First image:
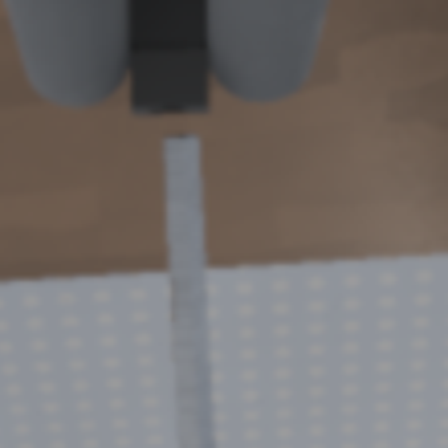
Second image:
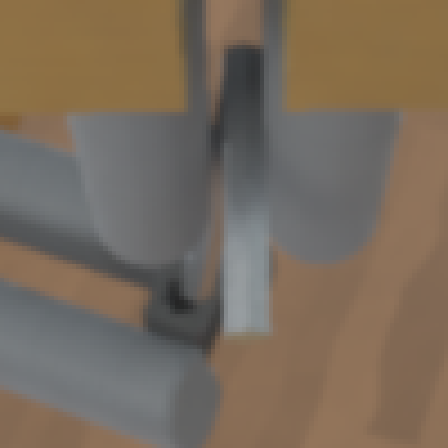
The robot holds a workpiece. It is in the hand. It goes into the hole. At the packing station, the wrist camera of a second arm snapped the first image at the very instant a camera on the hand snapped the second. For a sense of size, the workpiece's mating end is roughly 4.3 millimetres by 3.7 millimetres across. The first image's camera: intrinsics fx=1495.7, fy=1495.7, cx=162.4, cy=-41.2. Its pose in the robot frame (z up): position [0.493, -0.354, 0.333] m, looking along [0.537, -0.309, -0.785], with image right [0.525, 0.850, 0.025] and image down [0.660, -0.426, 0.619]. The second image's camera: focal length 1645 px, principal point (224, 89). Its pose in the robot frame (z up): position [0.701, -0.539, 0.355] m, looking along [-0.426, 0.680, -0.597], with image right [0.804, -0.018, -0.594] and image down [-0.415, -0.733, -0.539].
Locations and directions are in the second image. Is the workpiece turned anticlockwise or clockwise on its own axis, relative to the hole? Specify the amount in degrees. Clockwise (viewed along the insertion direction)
Hard to tell from this view: probably between 0.0° and 33.0° anticlockwise. A closer look or another angle would help.
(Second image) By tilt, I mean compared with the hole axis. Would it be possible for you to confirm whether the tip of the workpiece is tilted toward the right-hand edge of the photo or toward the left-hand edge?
It is tilted toward the left-hand edge.
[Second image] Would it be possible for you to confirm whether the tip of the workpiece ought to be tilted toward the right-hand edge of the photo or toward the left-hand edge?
It ought to be tilted toward the right-hand edge.
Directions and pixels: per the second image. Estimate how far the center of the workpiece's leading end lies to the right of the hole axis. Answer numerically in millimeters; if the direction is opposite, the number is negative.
2.0
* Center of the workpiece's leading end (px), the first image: (180, 135)
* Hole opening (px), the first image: (170, 111)
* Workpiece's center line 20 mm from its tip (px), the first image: (190, 320)
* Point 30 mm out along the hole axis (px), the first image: (177, 395)
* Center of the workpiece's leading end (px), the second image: (196, 287)
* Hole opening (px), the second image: (182, 295)
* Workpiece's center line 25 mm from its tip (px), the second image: (209, 227)
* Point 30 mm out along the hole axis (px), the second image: (173, 221)
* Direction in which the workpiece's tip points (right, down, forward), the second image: [-0.08, 0.39, 0.92]
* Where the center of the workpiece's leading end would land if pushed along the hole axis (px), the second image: (196, 293)
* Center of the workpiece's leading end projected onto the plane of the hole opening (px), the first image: (179, 112)
